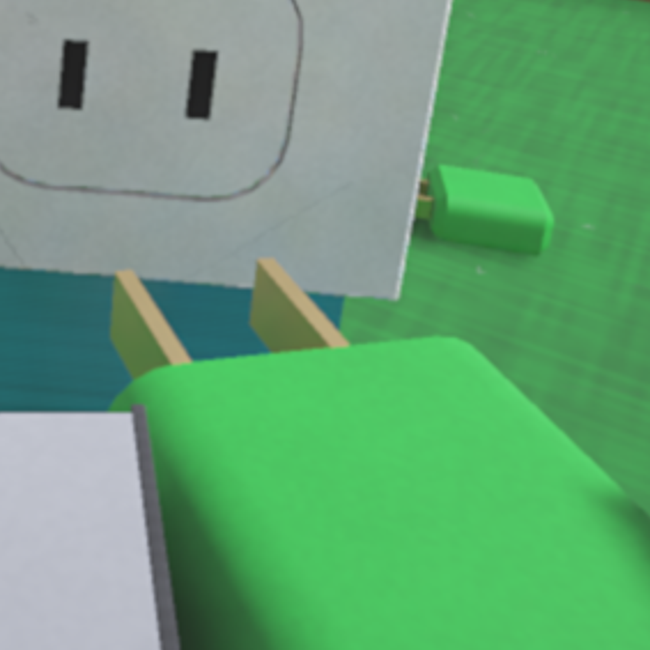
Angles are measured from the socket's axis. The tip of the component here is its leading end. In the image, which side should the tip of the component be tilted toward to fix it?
Right

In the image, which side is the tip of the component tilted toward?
Left

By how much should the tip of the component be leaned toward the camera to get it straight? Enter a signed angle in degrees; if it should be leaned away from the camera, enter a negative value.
-5°

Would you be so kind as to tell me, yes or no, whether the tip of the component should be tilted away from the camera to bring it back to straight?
Yes

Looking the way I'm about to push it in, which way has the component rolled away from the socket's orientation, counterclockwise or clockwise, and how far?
Counterclockwise, 2°.

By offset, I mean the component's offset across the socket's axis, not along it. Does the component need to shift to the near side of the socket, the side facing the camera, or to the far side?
near
